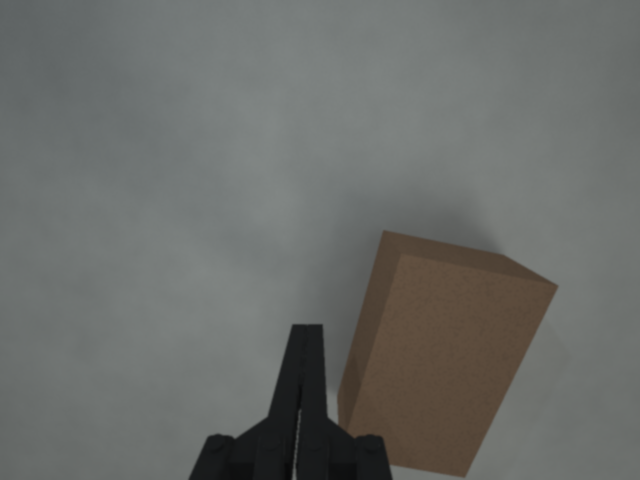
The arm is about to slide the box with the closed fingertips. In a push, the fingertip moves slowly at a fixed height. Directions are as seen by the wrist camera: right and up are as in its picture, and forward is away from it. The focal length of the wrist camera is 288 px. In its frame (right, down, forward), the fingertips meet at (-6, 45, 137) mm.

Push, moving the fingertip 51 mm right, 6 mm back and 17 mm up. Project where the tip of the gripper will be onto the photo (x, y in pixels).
(419, 301)

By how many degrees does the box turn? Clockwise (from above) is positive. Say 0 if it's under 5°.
22

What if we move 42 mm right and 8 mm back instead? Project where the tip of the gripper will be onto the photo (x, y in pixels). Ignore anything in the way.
(400, 339)

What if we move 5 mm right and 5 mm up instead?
(317, 323)

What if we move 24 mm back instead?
(305, 353)
